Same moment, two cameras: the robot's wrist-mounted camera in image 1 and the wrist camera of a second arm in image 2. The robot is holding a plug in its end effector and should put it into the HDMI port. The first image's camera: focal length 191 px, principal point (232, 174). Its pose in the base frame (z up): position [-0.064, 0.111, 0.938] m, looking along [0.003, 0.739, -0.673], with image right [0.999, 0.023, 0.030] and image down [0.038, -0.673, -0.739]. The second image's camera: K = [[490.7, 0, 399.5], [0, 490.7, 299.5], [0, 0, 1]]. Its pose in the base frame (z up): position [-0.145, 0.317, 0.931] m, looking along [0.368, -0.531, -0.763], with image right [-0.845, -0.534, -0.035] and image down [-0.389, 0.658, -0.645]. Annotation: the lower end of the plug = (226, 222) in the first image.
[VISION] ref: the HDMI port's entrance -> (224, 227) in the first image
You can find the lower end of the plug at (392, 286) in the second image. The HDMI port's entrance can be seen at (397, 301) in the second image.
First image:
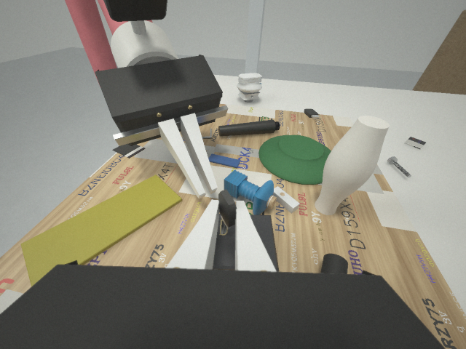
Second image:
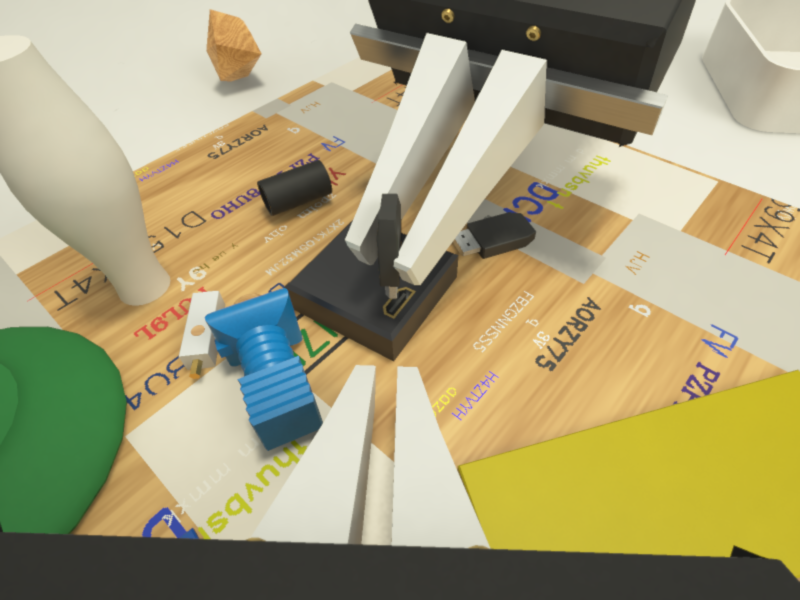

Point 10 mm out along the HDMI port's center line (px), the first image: (224, 221)
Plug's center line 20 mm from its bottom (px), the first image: (227, 210)
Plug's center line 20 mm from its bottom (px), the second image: (390, 247)
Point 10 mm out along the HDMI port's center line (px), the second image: (396, 284)
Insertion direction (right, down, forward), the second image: [0.04, 0.64, 0.76]
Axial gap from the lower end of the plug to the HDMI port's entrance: 8.1 mm
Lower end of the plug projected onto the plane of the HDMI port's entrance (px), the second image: (392, 299)
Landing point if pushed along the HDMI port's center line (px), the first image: (226, 227)

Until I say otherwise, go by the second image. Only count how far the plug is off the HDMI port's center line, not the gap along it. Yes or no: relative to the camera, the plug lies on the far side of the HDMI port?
Yes

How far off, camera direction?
1.3 mm too far from the camera.

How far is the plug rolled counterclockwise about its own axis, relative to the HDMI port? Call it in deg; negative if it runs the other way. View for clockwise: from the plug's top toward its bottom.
+30

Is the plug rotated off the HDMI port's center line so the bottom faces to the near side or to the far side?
Near side

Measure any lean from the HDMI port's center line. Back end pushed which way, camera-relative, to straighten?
Toward the camera.
